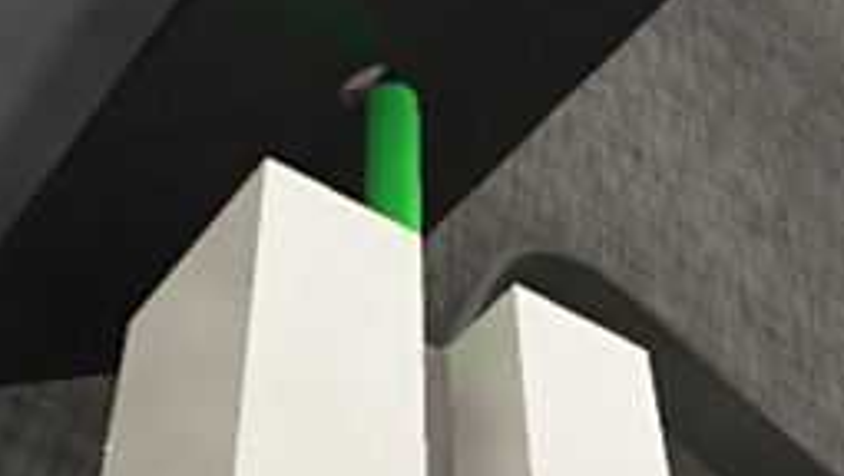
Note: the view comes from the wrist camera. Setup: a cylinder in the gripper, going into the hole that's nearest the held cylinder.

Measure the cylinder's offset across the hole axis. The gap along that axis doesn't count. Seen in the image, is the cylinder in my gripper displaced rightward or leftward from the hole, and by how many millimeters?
Rightward, 1.3 mm
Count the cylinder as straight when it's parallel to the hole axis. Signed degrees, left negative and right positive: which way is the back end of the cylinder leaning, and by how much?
-18°
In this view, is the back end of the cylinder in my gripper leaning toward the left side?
Yes
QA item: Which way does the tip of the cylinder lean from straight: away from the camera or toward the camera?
The tip leans 28° away from the camera.
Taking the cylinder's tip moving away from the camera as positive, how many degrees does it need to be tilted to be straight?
-28°
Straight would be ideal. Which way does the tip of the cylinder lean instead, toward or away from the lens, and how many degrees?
Away from the lens, 28°
